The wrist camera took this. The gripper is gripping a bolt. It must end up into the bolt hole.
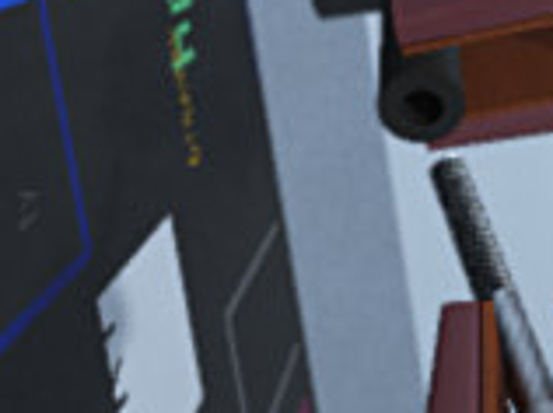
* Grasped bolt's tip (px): (446, 167)
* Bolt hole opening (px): (421, 108)
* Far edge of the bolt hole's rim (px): (422, 126)
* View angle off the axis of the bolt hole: 38°
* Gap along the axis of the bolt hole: 0.6 cm
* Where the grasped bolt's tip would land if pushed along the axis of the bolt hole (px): (444, 142)
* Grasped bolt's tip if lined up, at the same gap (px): (422, 133)

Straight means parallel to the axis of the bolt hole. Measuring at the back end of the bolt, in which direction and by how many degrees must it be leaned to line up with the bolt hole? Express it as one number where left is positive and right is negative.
+14°

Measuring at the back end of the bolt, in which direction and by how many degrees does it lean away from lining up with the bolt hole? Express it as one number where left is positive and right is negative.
-14°

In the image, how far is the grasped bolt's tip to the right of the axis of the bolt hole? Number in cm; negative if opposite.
0.3

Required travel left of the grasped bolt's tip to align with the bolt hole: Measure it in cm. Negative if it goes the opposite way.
0.3

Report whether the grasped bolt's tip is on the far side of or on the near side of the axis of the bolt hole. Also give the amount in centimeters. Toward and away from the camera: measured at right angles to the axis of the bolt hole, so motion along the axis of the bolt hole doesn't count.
Far side, 0.7 cm

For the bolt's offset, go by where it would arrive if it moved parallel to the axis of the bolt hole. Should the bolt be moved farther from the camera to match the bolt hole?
No

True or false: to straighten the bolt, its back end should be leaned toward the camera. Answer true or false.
true
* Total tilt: 17°
